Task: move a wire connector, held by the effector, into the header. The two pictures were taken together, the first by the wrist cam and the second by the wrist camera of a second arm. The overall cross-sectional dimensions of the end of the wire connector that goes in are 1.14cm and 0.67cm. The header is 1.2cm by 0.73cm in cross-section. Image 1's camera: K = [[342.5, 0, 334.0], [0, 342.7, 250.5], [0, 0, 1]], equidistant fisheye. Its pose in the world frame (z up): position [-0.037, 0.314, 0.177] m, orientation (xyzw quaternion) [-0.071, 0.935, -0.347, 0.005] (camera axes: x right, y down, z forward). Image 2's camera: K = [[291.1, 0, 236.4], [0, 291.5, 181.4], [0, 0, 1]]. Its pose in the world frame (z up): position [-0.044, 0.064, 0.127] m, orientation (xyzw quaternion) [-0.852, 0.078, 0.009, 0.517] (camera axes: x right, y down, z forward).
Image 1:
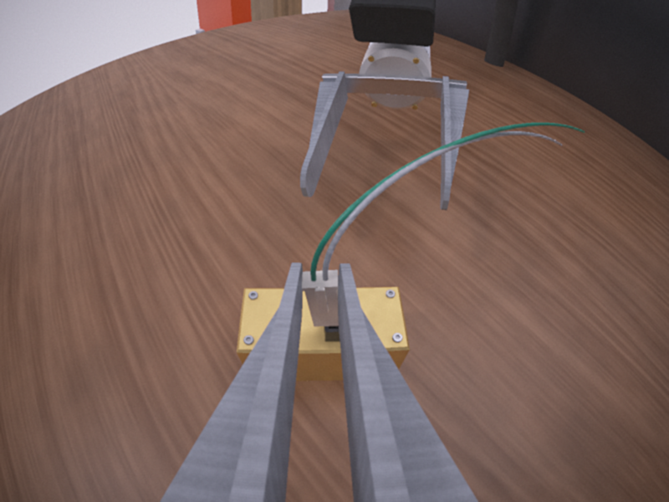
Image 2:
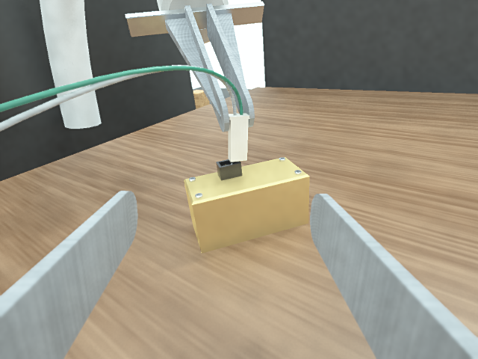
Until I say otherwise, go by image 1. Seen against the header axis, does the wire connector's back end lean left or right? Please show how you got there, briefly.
Leading end at (327, 319)
20 mm back along its center line: (322, 294)
If it were straight, that would be at (328, 293)
The difference has a component of 6.0 px left
At about 2.65 px/mm, that's 6.0 / 2.65 = 2.3 mm
Its back end leans asin(2.3 / 20) = 7° that way, so its leading end points right
=> Left

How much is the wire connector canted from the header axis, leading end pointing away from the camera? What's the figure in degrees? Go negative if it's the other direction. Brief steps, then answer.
If it were straight, the wire connector would be seen about 29° from end-on
It's seen about 29° from end-on
Its back end leans 29 - 29 = 0°
=> 0

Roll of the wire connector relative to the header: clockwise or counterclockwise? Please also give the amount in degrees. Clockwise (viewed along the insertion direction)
2 deg clockwise

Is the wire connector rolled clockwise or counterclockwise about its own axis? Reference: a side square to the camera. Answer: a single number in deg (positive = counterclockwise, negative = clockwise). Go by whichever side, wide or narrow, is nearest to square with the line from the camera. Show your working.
Across its leading end, its midline runs from (314, 320) to (340, 318)
Square to the camera, that would run from (314, 322) to (340, 317)
So it's rolled about 9° clockwise
=> -9

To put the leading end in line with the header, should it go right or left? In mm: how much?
6.4 mm right

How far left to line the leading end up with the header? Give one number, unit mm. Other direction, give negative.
-6.4

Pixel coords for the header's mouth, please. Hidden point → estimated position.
(342, 321)

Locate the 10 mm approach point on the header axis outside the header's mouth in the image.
(343, 309)

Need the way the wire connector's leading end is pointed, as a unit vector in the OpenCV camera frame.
[0.07, 0.64, 0.76]

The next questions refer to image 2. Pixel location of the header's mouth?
(228, 162)

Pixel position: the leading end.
(237, 159)

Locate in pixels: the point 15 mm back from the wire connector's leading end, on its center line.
(237, 137)

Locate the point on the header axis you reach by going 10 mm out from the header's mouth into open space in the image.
(226, 148)

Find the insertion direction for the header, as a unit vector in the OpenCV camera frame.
[0.10, 0.88, 0.46]

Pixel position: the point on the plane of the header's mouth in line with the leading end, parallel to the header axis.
(237, 160)

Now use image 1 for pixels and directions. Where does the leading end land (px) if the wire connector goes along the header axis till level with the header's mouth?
(327, 320)

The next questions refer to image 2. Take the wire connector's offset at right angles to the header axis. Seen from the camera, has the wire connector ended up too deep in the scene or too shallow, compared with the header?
Too deep

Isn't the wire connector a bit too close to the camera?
No
